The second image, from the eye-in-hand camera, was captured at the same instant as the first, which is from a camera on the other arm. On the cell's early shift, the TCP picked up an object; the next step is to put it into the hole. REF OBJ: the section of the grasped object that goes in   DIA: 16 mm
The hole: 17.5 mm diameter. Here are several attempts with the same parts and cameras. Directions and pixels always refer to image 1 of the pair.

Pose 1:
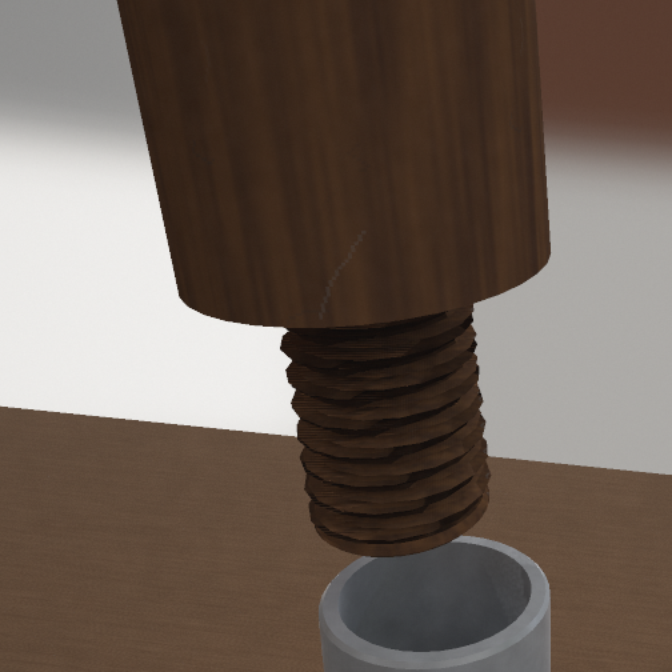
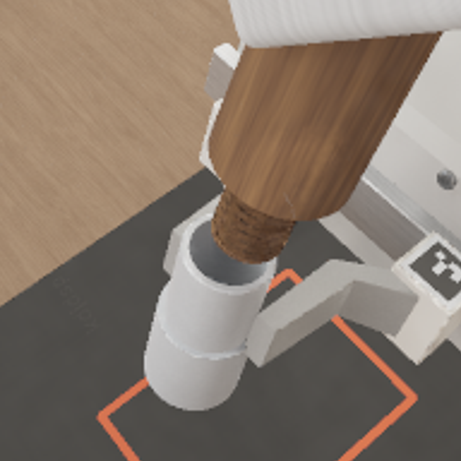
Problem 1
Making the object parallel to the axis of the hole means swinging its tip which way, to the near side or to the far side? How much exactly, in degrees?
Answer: Near side, 4°
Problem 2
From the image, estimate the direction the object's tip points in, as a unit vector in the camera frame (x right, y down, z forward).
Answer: [0.04, 0.92, 0.38]
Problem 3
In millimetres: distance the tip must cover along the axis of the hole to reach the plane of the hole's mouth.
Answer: 9 mm

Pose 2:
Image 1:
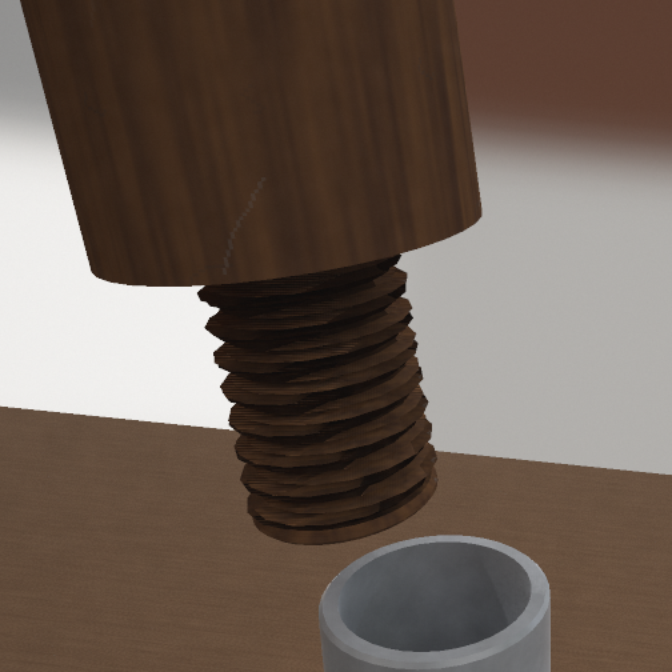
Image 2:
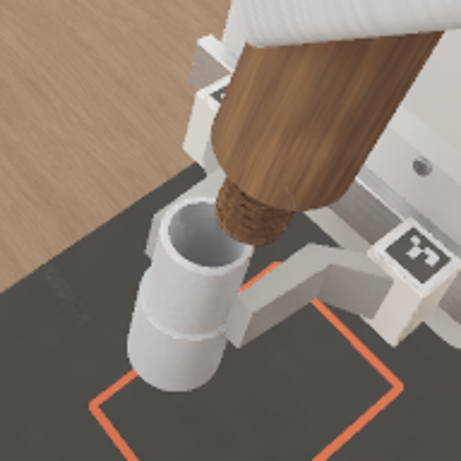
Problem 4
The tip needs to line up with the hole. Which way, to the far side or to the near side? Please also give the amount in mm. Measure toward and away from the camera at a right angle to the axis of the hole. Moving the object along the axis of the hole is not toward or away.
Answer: Far side, 2 mm
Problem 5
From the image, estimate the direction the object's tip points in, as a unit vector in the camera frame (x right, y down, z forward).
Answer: [0.09, 0.94, 0.32]
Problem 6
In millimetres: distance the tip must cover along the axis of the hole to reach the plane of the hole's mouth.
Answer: 11 mm

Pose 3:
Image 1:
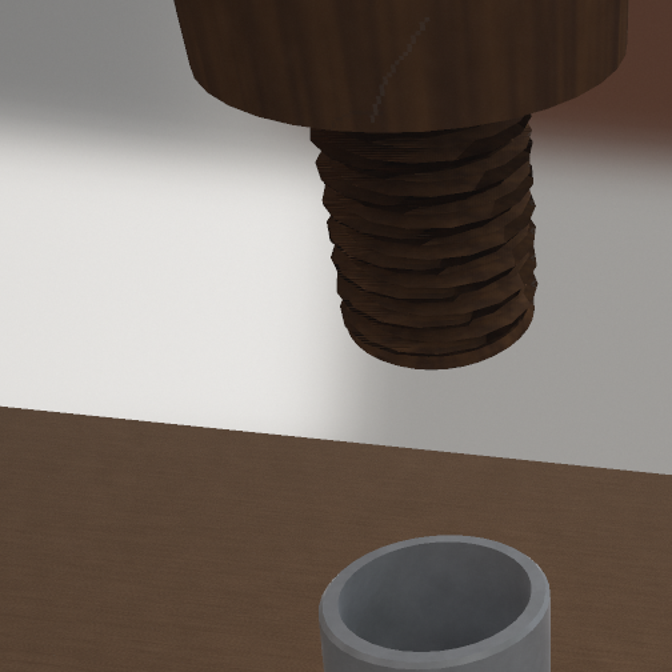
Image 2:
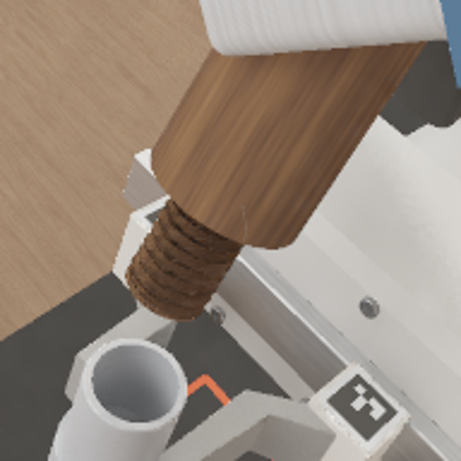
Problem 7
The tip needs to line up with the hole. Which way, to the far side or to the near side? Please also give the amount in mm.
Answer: 0 mm
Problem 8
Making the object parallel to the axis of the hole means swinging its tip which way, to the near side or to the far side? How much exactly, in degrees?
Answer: Near side, 20°
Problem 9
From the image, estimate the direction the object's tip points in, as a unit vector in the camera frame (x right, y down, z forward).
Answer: [-0.01, 0.79, 0.61]
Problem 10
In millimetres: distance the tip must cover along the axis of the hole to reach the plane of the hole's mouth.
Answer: 27 mm
